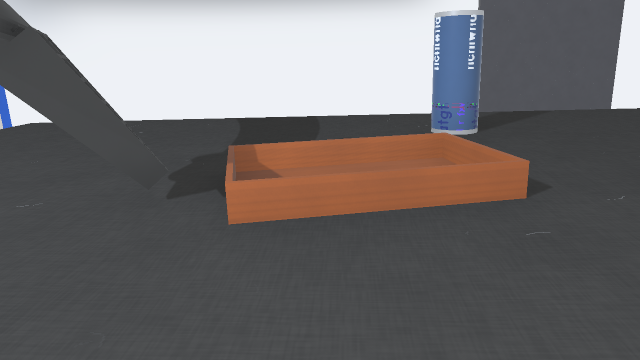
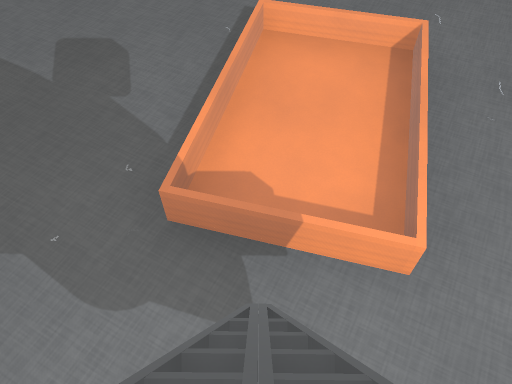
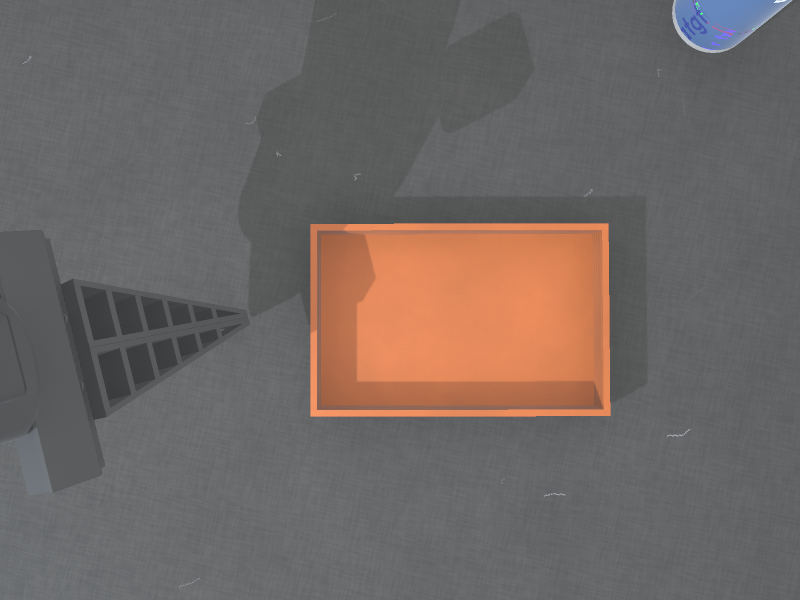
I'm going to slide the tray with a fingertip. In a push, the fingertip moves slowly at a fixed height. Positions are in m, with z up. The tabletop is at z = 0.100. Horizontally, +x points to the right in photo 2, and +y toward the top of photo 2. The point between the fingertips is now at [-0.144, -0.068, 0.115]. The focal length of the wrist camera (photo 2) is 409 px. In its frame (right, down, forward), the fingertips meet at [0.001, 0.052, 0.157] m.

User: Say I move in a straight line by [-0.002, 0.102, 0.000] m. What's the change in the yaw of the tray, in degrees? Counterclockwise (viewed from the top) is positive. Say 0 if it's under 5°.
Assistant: -13
